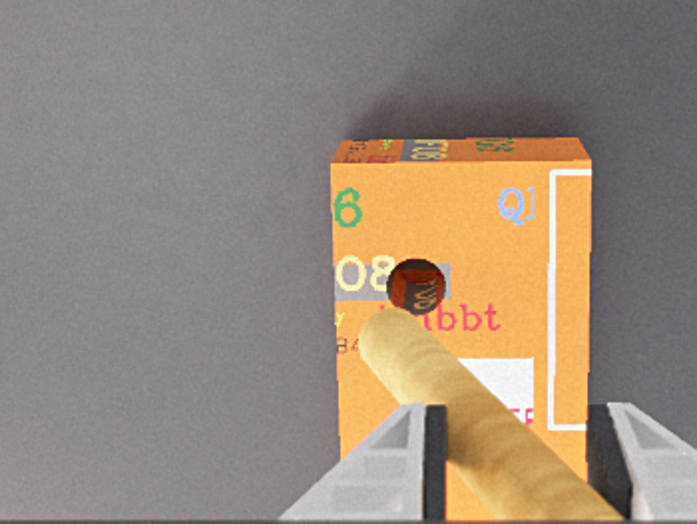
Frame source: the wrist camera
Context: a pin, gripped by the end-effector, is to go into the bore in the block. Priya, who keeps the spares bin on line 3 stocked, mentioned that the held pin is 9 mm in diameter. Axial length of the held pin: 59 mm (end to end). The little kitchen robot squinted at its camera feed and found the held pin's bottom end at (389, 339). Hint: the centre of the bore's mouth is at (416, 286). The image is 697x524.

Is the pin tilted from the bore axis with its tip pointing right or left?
Left
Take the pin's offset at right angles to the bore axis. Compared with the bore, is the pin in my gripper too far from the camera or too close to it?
It's too close to the camera.
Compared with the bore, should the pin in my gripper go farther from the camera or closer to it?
It should go farther from the camera.
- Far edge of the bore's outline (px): (412, 315)
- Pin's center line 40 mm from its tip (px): (509, 468)
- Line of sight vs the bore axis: 18 degrees
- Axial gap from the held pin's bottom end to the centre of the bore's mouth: 45.3 mm
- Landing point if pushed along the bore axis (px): (402, 249)
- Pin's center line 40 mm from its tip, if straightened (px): (370, 473)
